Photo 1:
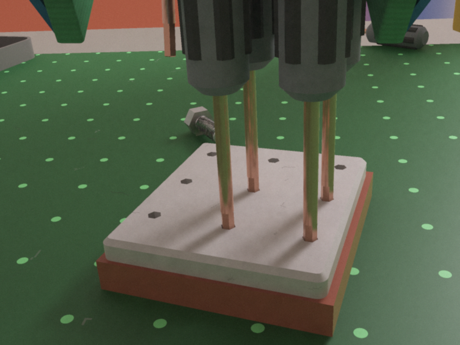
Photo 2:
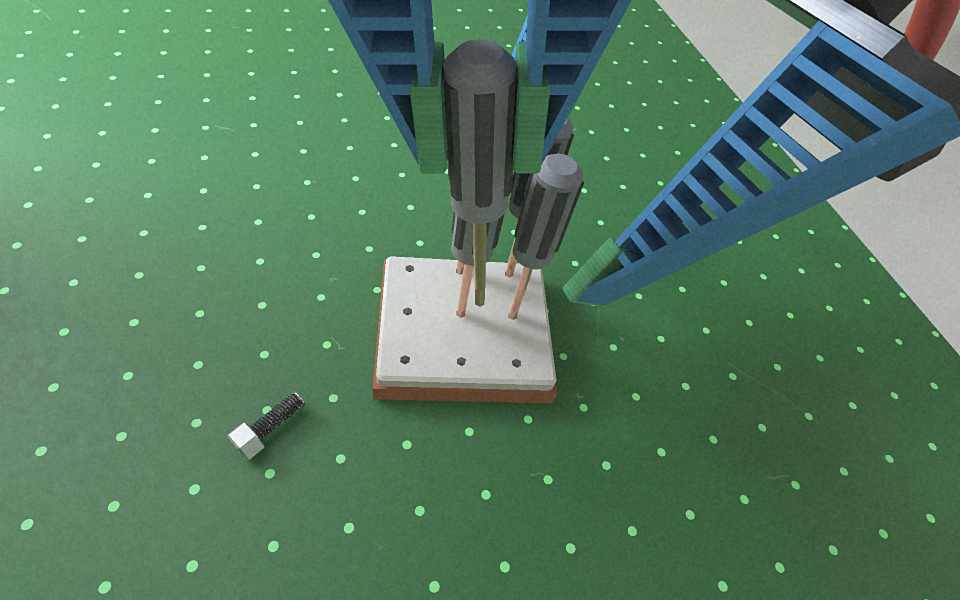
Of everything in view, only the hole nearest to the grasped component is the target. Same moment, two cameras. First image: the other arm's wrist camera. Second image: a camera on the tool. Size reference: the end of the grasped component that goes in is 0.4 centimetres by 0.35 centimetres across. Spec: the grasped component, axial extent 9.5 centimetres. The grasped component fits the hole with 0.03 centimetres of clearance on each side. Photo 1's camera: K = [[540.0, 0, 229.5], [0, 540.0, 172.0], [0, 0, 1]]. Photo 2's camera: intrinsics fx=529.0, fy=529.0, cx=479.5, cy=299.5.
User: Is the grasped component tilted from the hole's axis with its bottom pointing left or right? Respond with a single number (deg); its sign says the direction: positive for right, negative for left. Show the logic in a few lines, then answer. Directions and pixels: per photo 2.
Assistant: Bottom at (479,302)
50 mm back along its center line: (479,202)
If it were straight, that would be at (502,203)
The difference has a component of 22.1 px left
At about 3.48 px/mm, that's 22.1 / 3.48 = 6.4 mm
Its back end leans asin(6.4 / 50) = 7° that way, so its bottom points right
=> 7
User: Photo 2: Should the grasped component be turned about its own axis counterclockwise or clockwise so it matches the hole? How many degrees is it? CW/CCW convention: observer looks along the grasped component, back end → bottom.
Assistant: 2° counterclockwise
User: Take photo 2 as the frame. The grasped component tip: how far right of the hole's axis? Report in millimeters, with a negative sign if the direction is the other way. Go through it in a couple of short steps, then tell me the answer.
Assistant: Bottom at (479,302), hole at (461,361)
Gap along the axis ≈ 44.9 mm
Pushed straight in, it lands at (466,361)
Its miss has a component of 5.0 px right
Scale that way ≈ 2.31 px/mm
Offset = 5.0 / 2.31 = 2.2 mm
=> 2.2
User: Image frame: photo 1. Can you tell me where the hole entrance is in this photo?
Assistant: (186,181)
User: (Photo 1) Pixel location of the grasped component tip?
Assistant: (170,56)
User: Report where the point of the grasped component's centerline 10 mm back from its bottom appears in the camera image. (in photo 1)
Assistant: (169,23)
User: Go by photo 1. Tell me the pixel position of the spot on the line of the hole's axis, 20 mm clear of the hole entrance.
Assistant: (181,128)
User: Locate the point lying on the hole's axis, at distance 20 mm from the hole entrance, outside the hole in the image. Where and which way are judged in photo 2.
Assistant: (466,337)
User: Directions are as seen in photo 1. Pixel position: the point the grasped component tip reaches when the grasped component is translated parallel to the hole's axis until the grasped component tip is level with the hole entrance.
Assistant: (183,184)
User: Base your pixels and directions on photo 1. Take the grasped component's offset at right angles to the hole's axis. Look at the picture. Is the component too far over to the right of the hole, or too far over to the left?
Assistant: left
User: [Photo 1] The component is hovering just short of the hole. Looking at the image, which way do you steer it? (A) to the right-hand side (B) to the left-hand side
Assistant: A
